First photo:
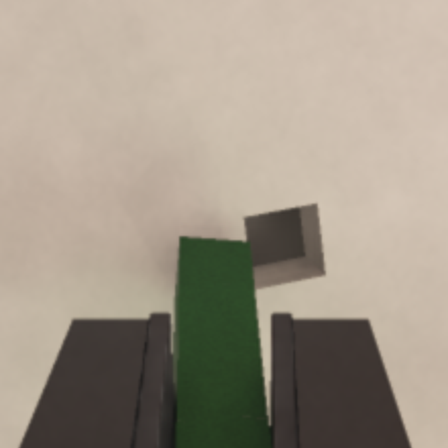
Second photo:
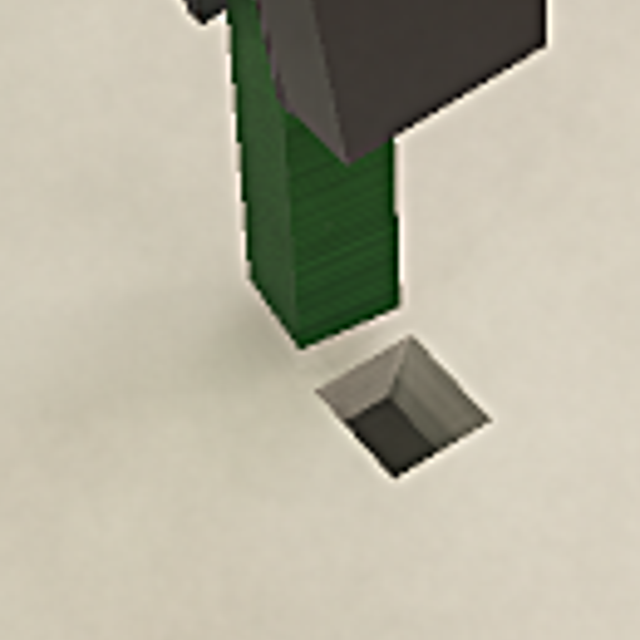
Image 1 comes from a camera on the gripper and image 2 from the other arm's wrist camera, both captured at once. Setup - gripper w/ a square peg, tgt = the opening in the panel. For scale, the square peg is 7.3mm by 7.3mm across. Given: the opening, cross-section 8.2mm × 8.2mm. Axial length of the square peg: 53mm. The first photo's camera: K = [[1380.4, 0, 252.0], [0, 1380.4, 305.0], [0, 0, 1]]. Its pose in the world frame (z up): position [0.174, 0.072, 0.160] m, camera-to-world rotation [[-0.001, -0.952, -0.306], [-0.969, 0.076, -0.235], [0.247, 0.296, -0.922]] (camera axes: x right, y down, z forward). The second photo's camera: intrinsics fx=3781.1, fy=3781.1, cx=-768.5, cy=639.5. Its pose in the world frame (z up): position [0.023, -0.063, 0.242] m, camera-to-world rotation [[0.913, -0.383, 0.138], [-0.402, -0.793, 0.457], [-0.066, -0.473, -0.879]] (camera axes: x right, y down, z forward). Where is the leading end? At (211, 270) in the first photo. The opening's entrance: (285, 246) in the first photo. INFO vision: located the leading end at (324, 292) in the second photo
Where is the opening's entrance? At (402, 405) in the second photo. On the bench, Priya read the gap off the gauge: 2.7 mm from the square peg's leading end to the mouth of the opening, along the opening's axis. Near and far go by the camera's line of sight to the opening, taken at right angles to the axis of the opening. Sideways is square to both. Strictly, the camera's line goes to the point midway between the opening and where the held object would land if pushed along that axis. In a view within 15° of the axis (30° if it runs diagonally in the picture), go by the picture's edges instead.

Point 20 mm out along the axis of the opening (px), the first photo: (342, 301)
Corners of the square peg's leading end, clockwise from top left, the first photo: (179, 236), (250, 241), (243, 305), (174, 300)
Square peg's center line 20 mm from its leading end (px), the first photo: (215, 359)
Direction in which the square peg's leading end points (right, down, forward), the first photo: [-0.04, -0.42, 0.90]
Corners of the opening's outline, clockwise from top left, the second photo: (314, 391), (411, 333), (492, 420), (393, 479)
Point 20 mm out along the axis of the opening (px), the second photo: (469, 235)
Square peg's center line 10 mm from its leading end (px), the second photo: (318, 193)
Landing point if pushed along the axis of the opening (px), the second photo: (316, 314)
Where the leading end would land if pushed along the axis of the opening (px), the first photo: (206, 263)
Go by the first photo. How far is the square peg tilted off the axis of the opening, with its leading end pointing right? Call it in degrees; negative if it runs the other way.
12
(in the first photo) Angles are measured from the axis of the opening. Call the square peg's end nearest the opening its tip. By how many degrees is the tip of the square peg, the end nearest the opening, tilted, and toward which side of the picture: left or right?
12° to the right
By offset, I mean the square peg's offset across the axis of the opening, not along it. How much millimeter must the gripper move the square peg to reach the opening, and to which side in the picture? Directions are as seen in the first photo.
9 mm to the right
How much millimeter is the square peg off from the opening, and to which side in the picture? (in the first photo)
9 mm to the left
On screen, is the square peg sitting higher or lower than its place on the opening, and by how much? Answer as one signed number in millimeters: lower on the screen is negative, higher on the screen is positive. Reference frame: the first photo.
-1 mm
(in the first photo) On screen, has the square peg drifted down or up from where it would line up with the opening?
Down
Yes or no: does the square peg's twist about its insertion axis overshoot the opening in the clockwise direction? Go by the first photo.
Yes
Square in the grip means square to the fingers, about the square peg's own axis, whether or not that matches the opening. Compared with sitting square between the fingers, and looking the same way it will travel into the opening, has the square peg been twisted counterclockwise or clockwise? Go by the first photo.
clockwise
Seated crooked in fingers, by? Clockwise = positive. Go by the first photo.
+6°
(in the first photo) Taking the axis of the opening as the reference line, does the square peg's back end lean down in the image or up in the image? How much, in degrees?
7° down
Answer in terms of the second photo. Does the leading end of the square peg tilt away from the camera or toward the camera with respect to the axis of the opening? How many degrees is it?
3° toward
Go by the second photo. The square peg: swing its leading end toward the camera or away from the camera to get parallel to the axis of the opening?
Away
